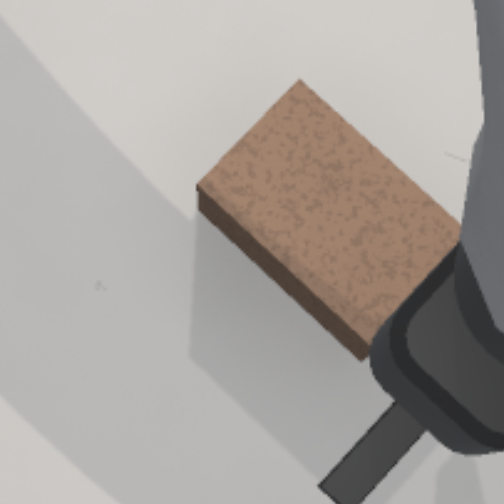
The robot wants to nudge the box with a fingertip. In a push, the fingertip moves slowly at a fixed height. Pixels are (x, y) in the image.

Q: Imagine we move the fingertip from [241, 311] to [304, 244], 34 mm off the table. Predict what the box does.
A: It slides along with almost no turn.
